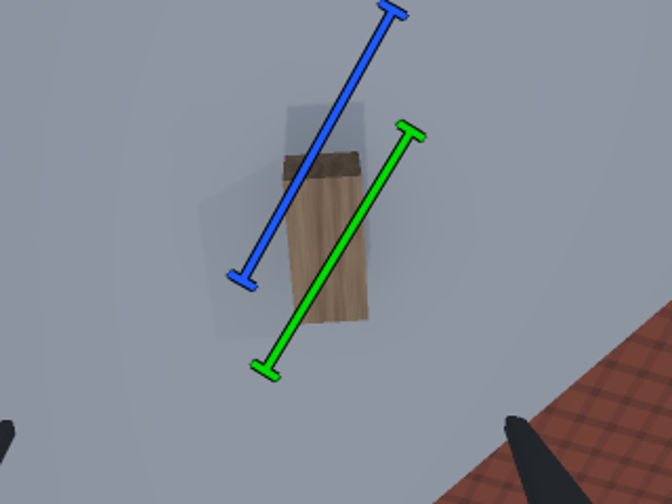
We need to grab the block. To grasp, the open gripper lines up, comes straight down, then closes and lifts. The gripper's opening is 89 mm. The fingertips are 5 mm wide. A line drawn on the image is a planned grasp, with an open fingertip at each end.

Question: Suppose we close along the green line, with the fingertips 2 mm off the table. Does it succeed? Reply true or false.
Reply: false
